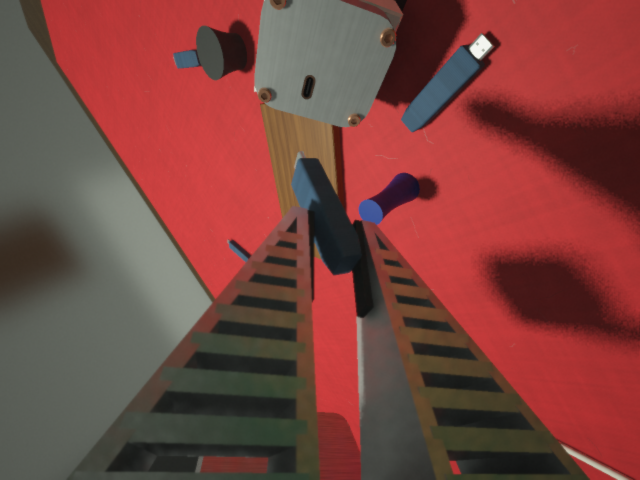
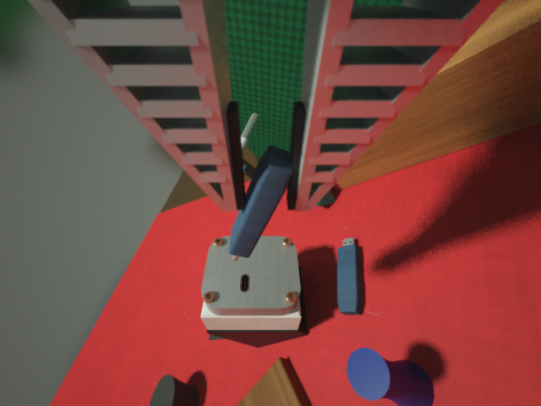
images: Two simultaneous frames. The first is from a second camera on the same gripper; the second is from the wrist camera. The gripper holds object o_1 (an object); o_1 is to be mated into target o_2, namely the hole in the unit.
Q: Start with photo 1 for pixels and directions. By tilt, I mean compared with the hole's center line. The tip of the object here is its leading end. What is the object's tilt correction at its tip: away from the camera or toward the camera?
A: The tip needs 2° away from the camera.
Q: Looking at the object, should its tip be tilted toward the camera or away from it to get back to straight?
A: away
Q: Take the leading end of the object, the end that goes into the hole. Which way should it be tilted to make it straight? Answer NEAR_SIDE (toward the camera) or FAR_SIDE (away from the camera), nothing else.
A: FAR_SIDE
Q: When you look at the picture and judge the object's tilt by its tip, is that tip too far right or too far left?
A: The tip is too far left.
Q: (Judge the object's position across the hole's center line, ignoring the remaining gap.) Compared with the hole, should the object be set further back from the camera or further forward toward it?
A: Further forward
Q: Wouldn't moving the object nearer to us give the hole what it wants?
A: Yes
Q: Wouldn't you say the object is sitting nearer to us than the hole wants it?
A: No
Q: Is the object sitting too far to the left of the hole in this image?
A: Yes
